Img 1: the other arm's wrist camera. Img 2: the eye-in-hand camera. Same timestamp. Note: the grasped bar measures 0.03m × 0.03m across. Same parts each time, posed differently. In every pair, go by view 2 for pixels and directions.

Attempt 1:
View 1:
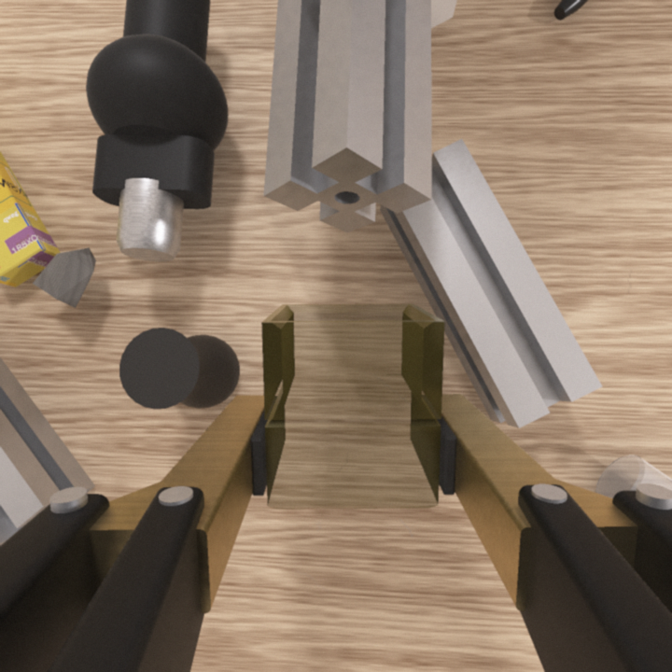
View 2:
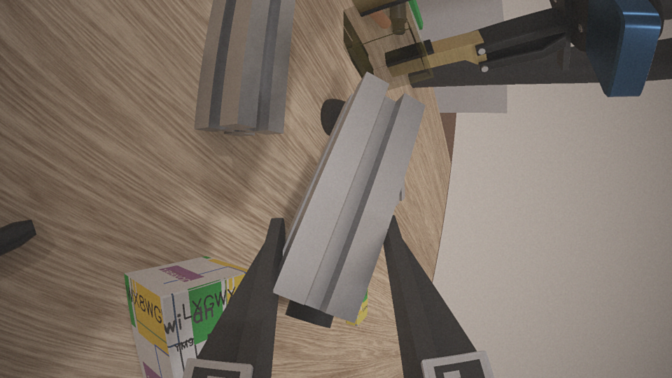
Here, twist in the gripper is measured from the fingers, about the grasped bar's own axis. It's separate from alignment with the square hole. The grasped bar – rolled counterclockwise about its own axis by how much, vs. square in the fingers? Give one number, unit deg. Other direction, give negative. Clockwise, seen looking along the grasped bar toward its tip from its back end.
-18.6

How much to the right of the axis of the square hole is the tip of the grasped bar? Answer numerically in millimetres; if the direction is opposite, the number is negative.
-7.1

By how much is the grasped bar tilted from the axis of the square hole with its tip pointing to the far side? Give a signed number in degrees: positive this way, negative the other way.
-2.9

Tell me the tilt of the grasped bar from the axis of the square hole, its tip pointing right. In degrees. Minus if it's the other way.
20.5
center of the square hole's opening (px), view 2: (391, 62)
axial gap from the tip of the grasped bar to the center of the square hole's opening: 27.9 mm

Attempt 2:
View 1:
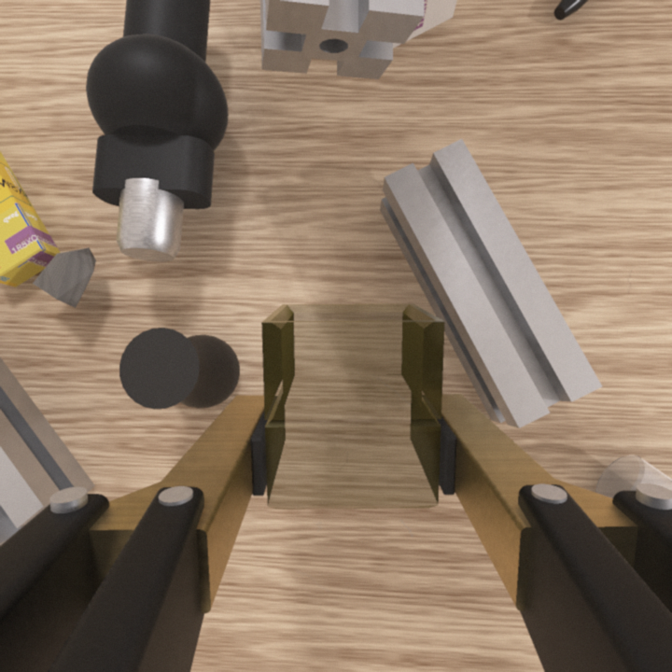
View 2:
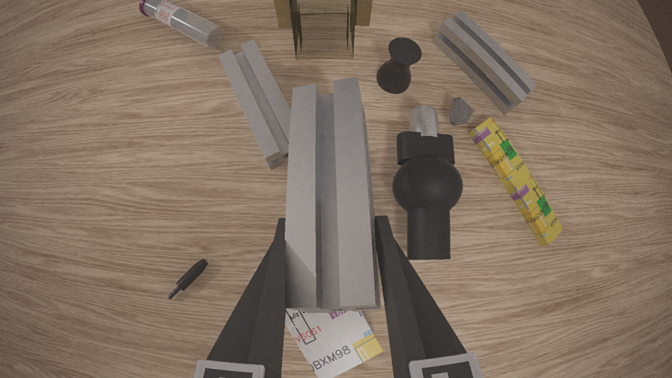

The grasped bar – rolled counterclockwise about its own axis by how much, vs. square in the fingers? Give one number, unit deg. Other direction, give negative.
11.4

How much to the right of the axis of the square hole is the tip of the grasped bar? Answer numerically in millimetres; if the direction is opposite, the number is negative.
3.7

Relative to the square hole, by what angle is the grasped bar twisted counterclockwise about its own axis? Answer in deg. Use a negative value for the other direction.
11.4

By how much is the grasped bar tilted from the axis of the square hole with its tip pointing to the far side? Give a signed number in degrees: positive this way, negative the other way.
-1.3

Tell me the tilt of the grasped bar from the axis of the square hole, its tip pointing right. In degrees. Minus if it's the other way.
-0.1
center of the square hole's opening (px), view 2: (323, 36)
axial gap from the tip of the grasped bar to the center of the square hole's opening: 59.1 mm

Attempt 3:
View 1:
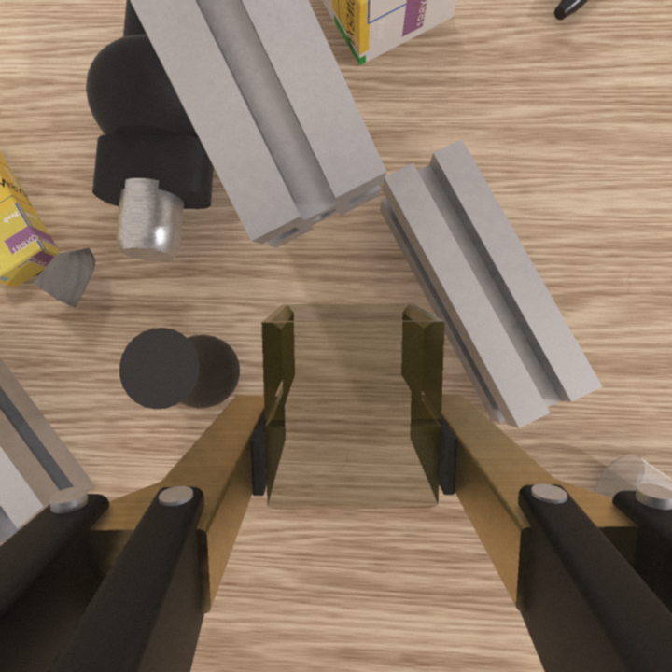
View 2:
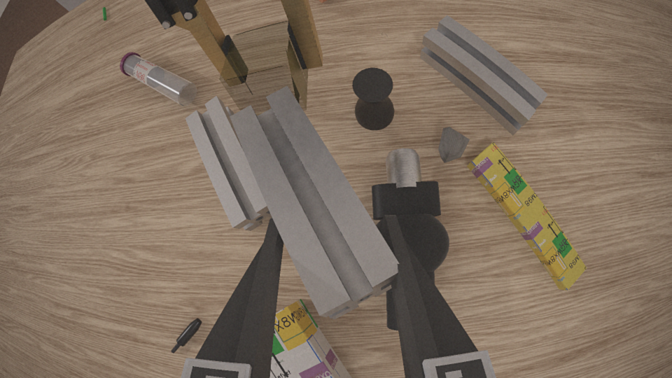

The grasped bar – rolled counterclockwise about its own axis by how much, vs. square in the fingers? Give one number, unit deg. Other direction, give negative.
10.0

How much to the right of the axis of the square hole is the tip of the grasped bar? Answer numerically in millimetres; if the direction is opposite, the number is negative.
4.2

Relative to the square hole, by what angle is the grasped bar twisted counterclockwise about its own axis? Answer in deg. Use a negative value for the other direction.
-2.4

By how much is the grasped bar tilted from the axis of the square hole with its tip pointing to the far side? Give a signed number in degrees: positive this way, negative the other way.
10.3

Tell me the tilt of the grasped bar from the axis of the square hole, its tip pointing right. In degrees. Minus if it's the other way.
-23.9
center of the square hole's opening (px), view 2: (264, 94)
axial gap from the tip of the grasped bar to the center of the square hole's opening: 22.6 mm
